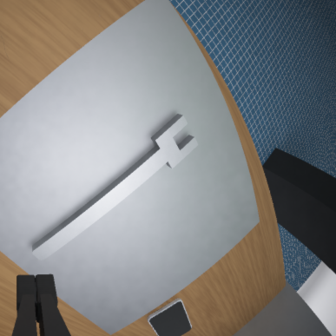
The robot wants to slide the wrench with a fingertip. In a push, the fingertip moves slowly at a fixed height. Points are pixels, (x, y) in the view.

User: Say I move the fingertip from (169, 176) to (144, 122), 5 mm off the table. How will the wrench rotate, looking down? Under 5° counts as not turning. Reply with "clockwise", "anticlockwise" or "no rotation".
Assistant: anticlockwise
